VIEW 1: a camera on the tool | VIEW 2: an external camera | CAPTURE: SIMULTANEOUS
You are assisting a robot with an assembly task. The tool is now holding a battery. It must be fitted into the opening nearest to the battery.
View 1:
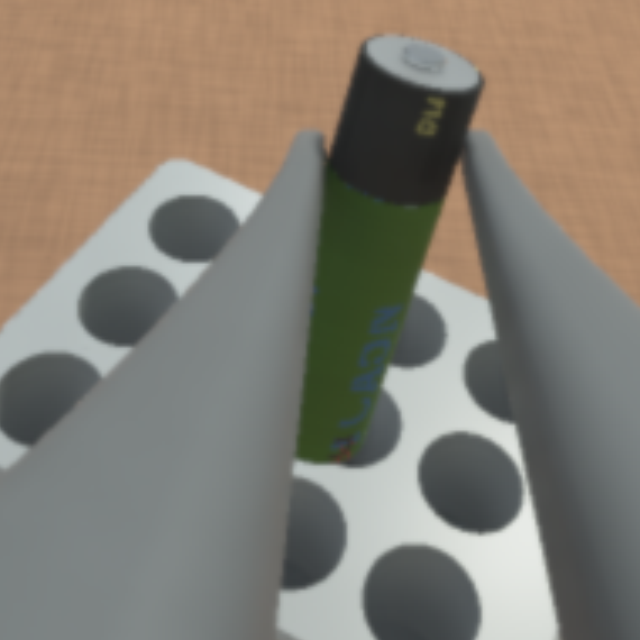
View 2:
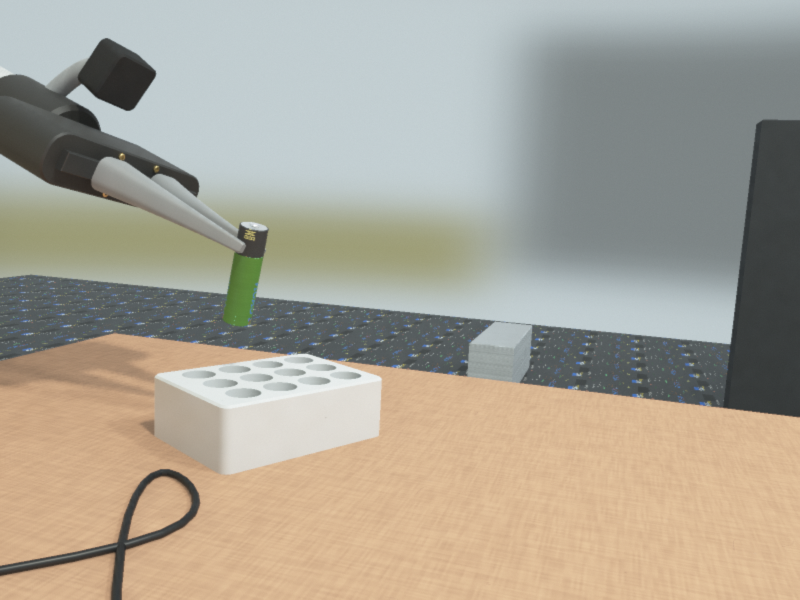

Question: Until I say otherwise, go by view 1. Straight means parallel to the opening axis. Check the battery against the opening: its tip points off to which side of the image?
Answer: Left

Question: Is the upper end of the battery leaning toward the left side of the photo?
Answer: No

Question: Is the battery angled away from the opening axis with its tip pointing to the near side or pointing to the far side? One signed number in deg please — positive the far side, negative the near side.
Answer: -15

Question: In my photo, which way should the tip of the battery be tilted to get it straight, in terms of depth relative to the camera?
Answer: Away from the camera
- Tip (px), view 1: (309, 422)
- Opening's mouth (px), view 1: (289, 530)
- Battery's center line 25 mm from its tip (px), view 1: (349, 294)
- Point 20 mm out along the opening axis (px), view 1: (305, 465)
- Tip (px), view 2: (236, 320)
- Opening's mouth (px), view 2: (234, 369)
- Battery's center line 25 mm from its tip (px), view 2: (243, 285)
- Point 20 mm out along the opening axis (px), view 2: (235, 339)
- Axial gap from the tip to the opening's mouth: 32.1 mm
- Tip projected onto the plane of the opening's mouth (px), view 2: (235, 368)
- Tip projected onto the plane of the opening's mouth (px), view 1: (283, 530)
